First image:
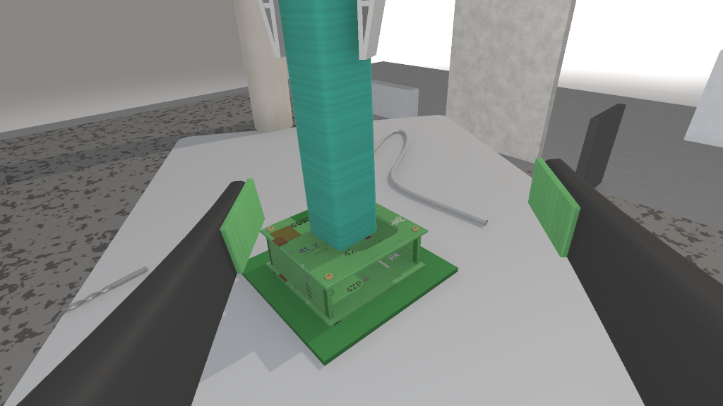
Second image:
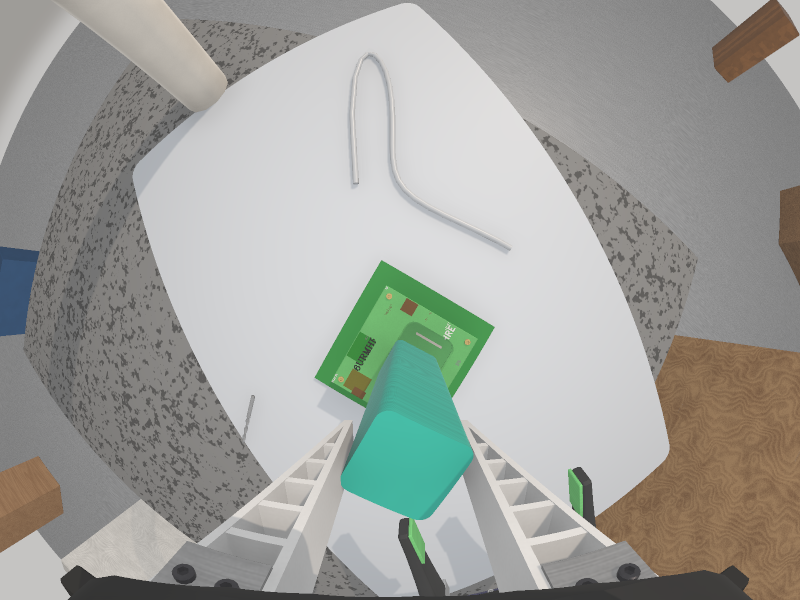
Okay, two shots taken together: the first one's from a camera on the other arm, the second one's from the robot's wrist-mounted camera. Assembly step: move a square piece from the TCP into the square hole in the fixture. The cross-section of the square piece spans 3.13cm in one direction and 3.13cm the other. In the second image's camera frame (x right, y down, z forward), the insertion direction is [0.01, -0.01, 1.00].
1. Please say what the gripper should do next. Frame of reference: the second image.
Roll the square piece 2.1 degrees clockwise, as seen from its back end. Shift the square piece 8 mm right and 9 mm up in the image. Then guide it straight in.
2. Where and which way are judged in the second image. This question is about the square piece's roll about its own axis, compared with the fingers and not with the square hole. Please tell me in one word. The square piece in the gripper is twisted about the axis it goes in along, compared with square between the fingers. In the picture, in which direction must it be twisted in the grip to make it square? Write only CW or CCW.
CCW
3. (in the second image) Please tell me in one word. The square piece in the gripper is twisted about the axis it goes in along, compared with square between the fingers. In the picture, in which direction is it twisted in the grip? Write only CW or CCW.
CW
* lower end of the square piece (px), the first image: (343, 230)
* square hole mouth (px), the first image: (361, 228)
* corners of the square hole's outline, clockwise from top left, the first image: (321, 227), (364, 208), (401, 229), (357, 252)
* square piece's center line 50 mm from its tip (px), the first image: (337, 155)
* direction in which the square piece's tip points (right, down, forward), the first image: [0.05, 0.86, 0.51]
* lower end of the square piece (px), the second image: (407, 368)
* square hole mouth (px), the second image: (419, 355)
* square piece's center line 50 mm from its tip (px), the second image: (407, 390)
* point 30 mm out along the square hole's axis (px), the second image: (422, 364)
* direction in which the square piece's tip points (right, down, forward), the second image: [0.03, -0.03, 1.00]
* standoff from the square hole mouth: 3 mm
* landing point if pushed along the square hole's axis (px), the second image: (407, 367)
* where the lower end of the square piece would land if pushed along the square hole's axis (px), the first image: (343, 233)
